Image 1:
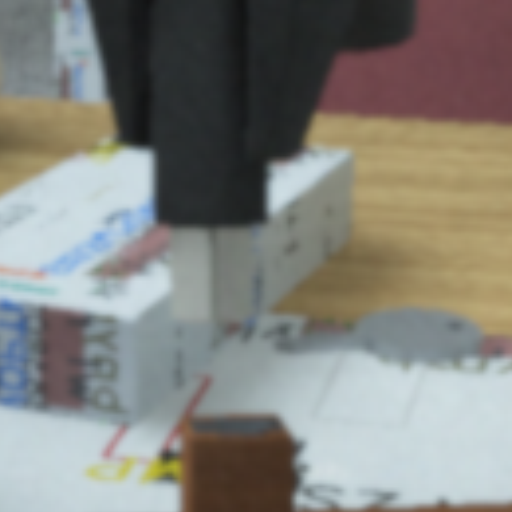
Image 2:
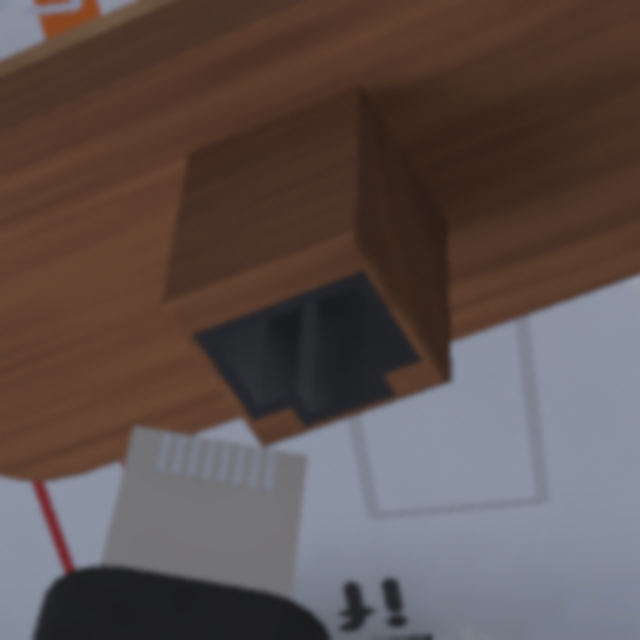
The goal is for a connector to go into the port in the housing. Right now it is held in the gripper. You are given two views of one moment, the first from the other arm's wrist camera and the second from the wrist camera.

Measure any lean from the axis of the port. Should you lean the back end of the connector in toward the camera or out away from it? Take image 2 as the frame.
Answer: away
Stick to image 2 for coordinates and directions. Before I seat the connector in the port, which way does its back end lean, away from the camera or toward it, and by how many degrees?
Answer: Toward the camera, by 4 degrees.
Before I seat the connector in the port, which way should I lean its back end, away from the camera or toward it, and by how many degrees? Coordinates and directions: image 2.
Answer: Away from the camera, by 4 degrees.
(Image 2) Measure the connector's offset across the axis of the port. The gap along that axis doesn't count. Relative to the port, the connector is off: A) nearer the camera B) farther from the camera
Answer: A
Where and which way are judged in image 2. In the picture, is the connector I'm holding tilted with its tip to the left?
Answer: No
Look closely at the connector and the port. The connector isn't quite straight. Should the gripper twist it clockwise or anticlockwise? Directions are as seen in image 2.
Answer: anticlockwise
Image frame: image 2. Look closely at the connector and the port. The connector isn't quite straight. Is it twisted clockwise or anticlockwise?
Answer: clockwise
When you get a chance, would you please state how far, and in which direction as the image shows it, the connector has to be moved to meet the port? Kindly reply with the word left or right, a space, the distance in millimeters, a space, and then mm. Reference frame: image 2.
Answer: right 5 mm
